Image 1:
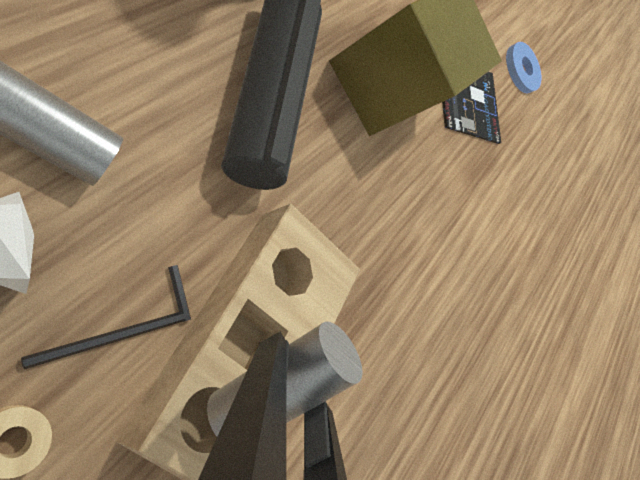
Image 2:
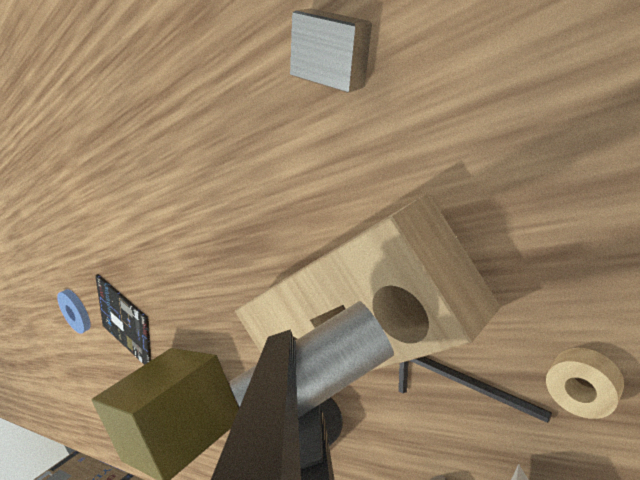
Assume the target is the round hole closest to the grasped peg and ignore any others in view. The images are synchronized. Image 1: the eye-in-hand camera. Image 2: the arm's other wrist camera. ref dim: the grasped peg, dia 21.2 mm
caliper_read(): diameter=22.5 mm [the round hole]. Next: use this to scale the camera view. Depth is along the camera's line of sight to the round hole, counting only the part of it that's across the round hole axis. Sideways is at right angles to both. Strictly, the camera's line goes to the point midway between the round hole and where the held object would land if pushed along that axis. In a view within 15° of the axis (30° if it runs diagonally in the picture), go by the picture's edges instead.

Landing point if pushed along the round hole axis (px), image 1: (216, 415)
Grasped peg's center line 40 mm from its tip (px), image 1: (318, 365)
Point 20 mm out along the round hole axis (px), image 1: (237, 425)
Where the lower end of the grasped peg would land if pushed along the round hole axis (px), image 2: (392, 313)
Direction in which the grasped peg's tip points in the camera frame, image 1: [-0.76, 0.54, 0.36]
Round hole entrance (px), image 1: (209, 419)
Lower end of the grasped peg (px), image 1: (230, 418)
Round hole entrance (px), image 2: (399, 314)
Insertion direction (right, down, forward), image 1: [-0.61, 0.17, 0.77]
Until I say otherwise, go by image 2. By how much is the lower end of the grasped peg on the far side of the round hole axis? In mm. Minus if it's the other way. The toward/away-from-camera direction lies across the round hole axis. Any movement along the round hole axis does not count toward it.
+1.9
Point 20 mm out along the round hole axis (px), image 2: (366, 345)
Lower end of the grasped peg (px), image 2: (375, 328)
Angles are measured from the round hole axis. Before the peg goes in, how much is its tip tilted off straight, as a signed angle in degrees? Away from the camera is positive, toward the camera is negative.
-32°
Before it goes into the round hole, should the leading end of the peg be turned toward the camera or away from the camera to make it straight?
away
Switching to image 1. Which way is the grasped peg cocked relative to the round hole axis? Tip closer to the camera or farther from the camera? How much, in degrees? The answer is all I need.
Closer, 13°
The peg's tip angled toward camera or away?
toward
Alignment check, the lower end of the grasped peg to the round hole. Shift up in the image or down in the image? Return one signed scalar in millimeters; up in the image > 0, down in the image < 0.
-1.8
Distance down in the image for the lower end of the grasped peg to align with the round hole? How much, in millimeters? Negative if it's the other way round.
+1.8
